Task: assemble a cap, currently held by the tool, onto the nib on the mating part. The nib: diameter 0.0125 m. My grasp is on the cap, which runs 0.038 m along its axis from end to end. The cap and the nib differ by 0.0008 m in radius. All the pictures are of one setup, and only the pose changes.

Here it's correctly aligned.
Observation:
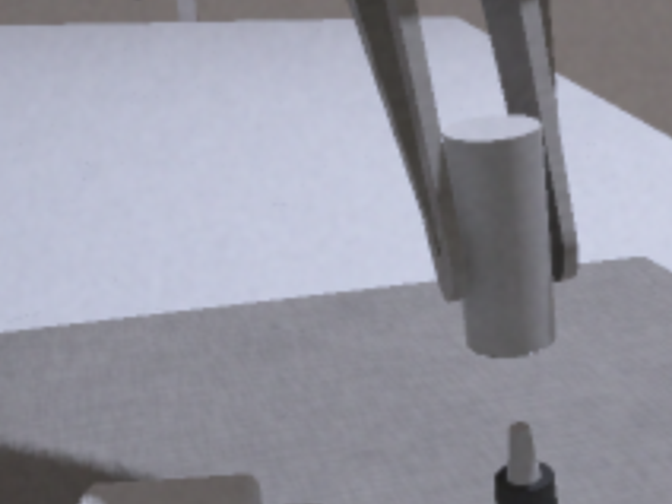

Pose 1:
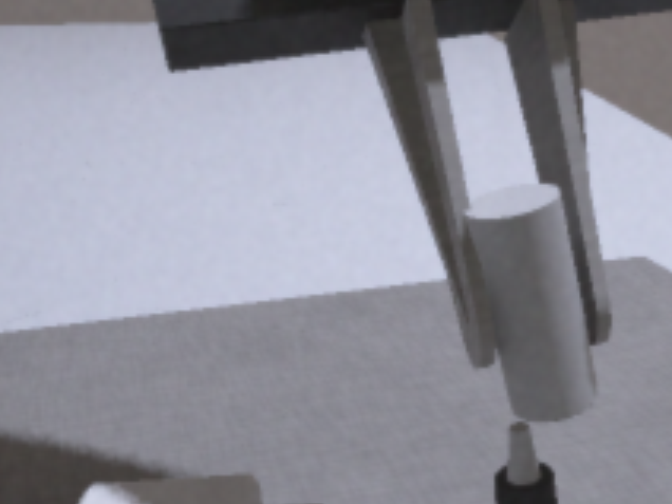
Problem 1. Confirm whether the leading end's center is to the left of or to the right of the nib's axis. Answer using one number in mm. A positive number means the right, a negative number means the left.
6.8
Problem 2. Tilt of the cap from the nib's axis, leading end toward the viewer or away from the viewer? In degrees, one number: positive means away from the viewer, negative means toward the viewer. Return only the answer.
0.0
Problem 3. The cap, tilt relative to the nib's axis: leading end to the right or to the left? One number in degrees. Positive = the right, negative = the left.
7.0
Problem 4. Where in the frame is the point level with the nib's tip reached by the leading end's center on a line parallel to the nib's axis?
(557, 431)
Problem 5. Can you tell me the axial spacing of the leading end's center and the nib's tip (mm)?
6.3 mm

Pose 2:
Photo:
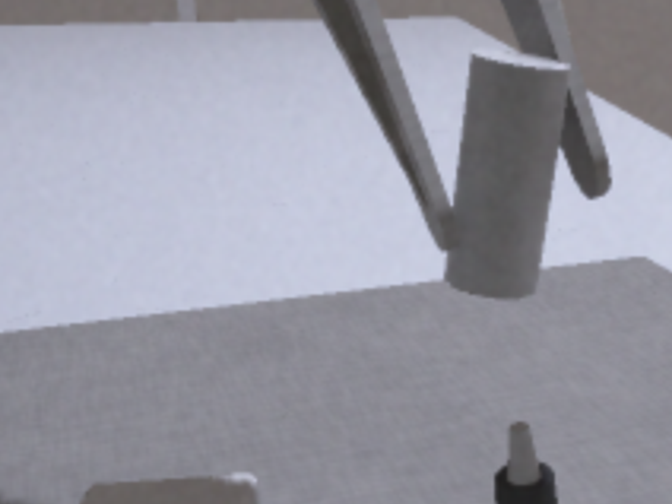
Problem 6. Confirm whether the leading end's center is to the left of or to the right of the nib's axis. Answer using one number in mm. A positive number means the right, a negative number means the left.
-2.7
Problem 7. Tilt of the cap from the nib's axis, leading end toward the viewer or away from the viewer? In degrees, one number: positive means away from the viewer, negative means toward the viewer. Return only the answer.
-3.6
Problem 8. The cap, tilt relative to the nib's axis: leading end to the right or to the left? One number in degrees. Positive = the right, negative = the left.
-12.8
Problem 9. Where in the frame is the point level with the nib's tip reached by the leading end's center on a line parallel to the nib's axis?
(505, 432)
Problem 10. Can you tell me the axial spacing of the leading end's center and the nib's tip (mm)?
29.0 mm
